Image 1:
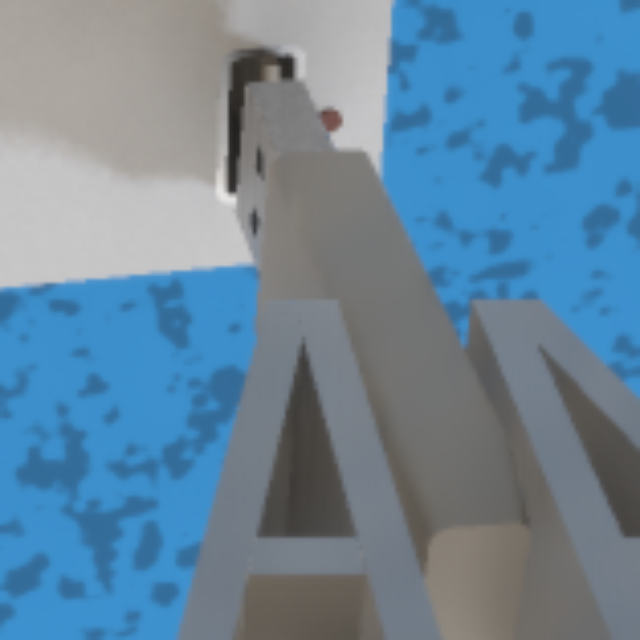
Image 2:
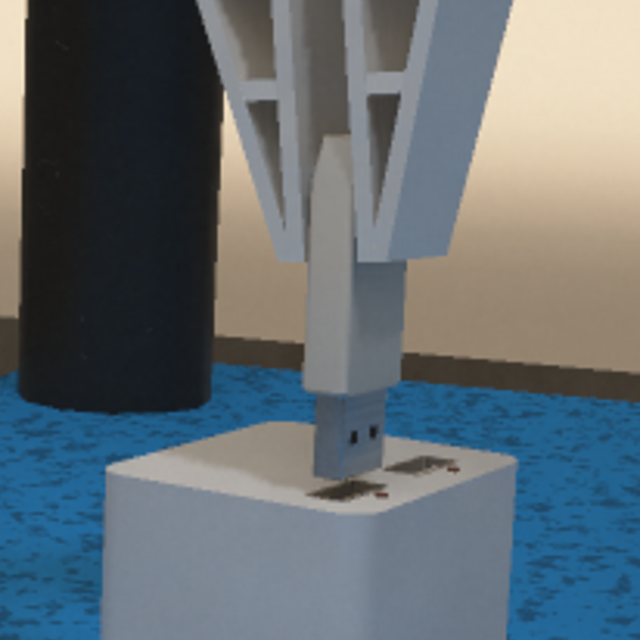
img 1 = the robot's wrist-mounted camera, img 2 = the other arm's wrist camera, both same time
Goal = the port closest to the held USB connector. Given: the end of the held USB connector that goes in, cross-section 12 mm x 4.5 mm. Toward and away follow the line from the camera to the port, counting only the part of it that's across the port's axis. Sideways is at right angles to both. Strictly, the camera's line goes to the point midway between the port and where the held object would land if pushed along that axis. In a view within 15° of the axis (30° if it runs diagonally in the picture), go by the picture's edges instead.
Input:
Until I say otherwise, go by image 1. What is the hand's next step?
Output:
Twist the held USB connector 2.2° anticlockwise, as seen from its rear end. Then guide it straight in.
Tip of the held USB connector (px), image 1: (268, 146)
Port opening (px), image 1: (260, 125)
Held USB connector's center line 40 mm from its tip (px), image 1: (431, 526)
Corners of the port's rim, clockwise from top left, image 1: (230, 59), (295, 53), (289, 190), (225, 196)
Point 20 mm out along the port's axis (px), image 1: (329, 287)
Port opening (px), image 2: (347, 490)
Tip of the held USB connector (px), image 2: (347, 472)
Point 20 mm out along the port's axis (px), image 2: (354, 349)
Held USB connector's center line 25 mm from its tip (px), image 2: (356, 295)
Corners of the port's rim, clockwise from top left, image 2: (309, 495), (353, 480), (384, 486), (341, 501)
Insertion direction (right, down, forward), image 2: [-0.04, 0.99, 0.16]
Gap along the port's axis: 2.6 mm
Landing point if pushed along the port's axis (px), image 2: (346, 491)
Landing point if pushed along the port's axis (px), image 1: (260, 127)
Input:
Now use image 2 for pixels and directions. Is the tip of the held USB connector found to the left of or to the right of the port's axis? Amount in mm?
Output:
Left, 0.1 mm
